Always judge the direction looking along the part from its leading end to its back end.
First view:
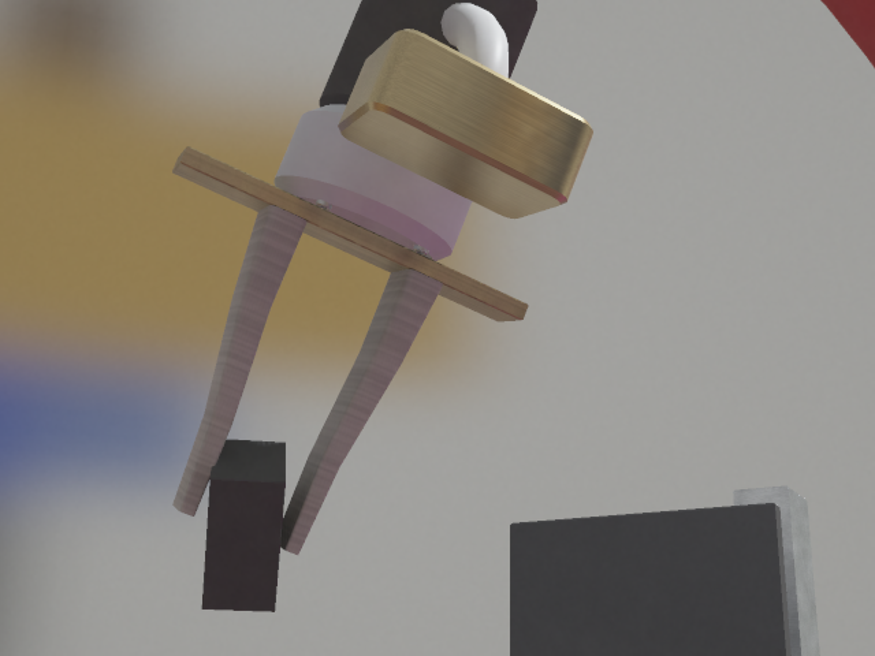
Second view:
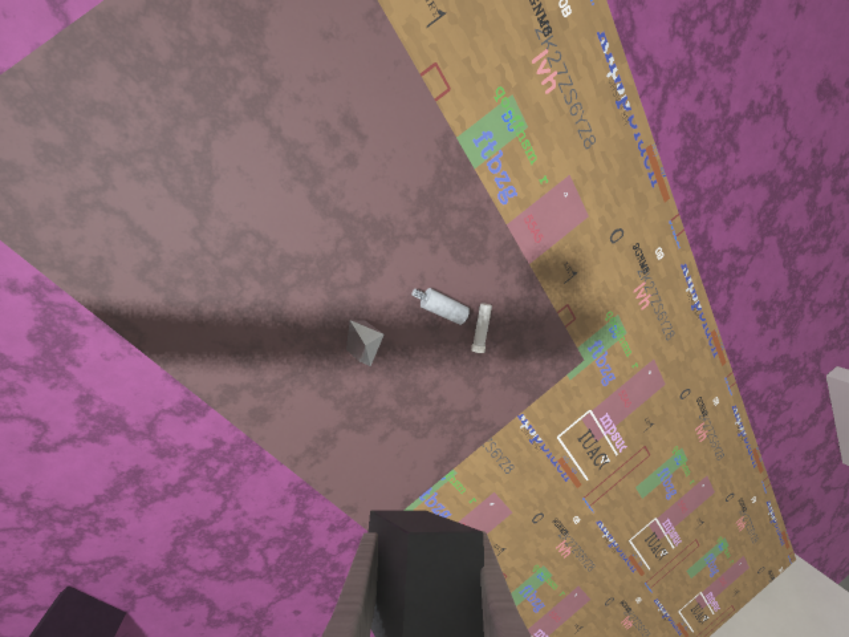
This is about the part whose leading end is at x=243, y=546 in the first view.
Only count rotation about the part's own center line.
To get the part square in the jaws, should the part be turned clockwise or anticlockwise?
clockwise

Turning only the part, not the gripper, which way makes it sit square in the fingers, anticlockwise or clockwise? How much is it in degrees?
21 degrees clockwise
